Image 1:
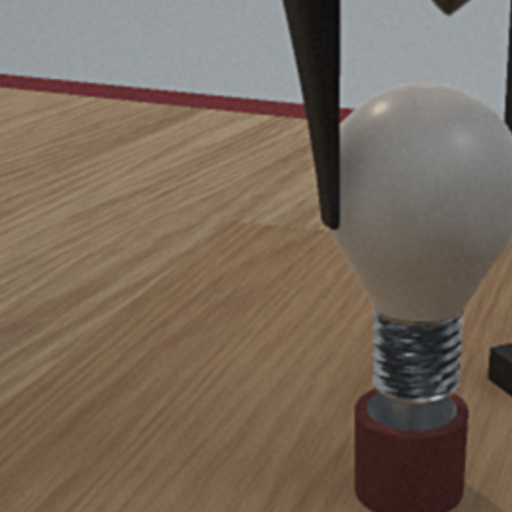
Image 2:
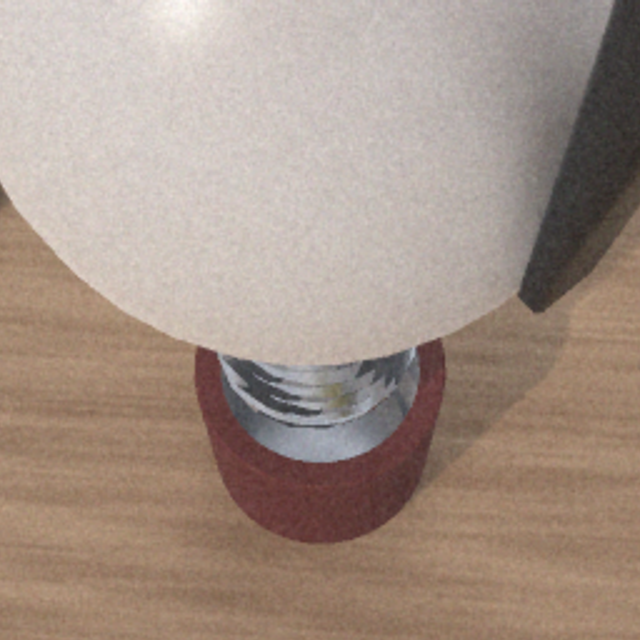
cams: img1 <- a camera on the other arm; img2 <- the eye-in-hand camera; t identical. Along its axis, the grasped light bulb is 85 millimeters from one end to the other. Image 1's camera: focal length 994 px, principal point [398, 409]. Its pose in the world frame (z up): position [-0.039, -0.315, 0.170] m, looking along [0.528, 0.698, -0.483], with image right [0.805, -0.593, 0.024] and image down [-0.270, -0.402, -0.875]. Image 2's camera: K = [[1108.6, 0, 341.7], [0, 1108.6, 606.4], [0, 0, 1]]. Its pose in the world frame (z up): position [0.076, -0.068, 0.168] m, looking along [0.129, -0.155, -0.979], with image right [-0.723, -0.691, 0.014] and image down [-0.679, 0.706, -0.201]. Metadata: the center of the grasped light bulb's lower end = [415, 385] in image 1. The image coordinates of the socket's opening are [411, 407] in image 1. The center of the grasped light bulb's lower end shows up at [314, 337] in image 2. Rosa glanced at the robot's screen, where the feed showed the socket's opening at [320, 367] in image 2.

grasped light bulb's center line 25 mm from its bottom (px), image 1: [418, 306]
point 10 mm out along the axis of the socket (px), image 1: [412, 377]
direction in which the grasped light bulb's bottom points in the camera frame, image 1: [-0.02, 0.88, 0.48]
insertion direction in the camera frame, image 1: [-0.02, 0.88, 0.48]
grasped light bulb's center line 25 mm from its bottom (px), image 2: [311, 233]
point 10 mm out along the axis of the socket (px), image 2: [319, 334]
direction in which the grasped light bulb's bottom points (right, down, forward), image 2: [-0.01, 0.20, 0.98]
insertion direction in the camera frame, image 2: [-0.01, 0.20, 0.98]
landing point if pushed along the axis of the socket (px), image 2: [315, 361]
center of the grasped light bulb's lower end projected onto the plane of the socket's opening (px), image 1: [415, 407]
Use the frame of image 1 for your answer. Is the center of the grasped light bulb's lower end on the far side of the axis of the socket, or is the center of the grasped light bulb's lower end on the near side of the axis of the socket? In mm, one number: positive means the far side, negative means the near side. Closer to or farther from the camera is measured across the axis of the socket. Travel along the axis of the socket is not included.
1
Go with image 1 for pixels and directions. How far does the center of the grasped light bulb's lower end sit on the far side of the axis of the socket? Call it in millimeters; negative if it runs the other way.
1
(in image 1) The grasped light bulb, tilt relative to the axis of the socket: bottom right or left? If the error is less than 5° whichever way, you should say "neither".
neither
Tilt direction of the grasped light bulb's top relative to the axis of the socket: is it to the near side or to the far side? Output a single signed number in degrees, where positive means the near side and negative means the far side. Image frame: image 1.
0
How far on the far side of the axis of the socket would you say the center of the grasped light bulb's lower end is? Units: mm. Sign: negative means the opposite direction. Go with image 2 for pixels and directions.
1
